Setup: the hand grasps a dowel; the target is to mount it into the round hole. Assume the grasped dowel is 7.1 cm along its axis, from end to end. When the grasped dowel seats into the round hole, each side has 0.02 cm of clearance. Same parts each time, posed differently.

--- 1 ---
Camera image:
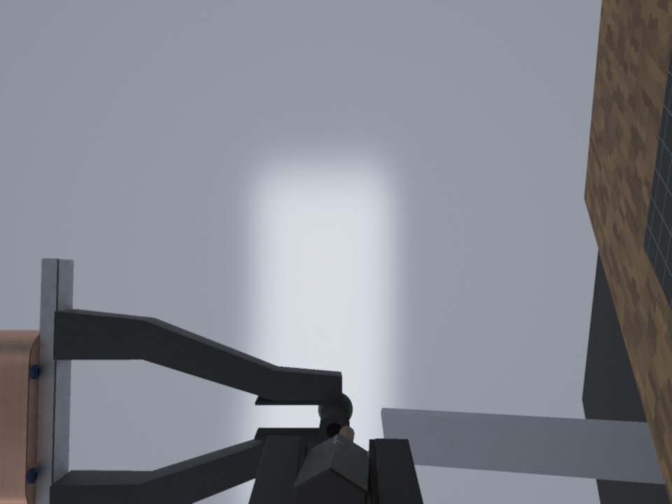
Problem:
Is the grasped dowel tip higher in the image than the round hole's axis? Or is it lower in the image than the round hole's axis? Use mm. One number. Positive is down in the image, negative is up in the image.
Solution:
0

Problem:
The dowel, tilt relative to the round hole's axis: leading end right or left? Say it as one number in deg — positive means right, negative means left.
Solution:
3

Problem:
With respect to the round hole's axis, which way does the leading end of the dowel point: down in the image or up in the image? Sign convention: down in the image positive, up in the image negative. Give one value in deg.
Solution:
1

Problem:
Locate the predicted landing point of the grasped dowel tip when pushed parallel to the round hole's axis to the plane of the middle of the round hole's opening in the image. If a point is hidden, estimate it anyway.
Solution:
(346, 429)

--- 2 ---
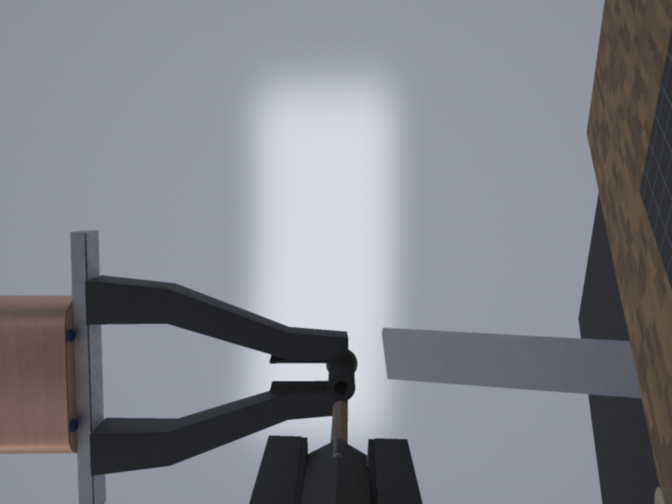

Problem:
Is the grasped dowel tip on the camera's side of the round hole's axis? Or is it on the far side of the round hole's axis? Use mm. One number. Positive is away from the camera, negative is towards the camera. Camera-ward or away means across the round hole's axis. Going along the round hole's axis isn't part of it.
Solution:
-2

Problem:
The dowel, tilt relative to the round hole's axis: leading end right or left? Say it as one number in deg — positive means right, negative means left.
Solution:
1

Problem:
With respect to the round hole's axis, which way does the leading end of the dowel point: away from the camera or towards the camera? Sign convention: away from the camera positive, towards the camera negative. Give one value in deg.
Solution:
-4

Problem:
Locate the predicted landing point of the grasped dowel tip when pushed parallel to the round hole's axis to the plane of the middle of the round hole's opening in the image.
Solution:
(340, 381)

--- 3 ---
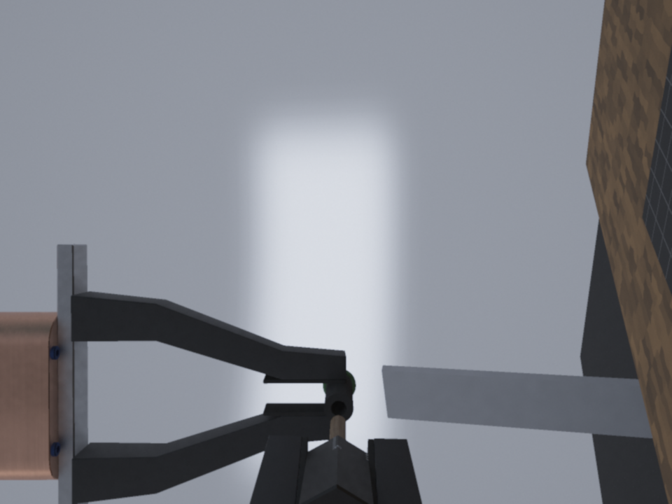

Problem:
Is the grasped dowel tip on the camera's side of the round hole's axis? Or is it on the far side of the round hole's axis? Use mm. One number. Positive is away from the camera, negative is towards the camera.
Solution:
0

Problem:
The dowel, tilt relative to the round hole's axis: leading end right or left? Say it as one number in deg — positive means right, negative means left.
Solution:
0

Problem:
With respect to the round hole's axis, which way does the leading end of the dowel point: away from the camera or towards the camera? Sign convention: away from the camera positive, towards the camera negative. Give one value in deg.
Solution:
0

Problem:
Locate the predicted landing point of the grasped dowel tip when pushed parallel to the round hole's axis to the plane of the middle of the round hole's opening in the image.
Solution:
(338, 408)
